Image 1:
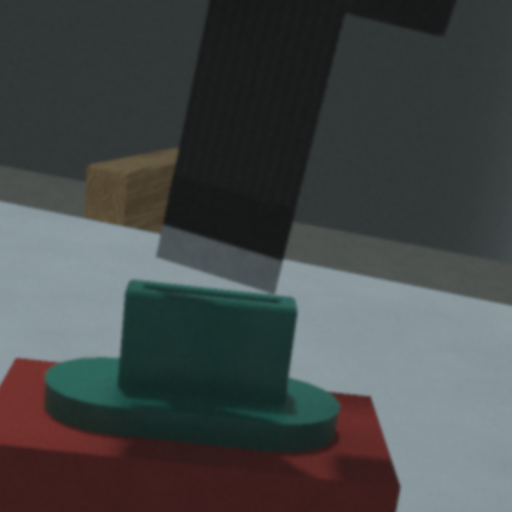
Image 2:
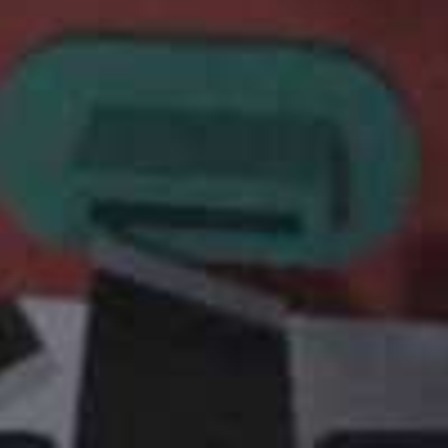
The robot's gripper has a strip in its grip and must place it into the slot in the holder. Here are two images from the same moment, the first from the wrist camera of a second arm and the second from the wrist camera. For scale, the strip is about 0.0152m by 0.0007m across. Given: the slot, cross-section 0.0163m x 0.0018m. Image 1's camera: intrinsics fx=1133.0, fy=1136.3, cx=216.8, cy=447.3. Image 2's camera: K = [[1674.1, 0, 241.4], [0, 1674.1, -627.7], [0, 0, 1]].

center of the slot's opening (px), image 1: (212, 293)
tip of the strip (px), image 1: (214, 275)
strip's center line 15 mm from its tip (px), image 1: (243, 147)
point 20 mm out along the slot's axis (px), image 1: (231, 123)
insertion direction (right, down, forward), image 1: [-0.11, 0.92, 0.38]
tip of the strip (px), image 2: (190, 273)
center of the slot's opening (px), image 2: (195, 220)
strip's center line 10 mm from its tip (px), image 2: (189, 352)
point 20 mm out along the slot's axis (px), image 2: (159, 377)
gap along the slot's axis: 3 mm
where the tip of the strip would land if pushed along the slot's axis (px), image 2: (194, 252)
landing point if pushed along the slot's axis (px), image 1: (212, 299)
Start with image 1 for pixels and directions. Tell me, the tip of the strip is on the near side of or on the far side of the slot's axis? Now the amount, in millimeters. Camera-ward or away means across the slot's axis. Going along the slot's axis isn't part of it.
near side, 3 mm
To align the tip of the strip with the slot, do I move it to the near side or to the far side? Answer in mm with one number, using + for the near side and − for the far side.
-3
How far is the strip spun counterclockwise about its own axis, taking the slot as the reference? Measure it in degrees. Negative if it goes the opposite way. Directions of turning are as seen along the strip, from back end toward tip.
-19
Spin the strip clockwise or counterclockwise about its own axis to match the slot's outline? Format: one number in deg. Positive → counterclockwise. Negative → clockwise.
19
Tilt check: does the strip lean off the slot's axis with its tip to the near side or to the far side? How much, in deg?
0 degrees
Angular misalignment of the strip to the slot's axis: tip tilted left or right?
left
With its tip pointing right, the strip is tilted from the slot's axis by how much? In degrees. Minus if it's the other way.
-6
